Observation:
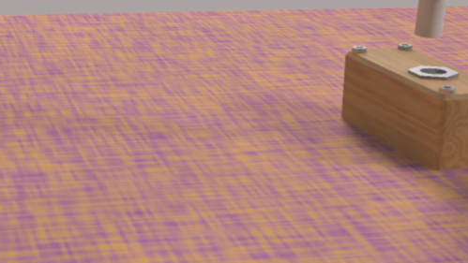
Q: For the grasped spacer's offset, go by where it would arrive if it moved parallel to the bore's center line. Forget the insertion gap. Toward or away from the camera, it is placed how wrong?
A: Too much toward the camera

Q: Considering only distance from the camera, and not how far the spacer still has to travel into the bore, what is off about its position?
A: It is too close to the camera

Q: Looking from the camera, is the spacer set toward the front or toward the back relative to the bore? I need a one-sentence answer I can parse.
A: It is set toward the front.

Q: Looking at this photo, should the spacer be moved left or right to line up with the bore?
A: It should be moved right.
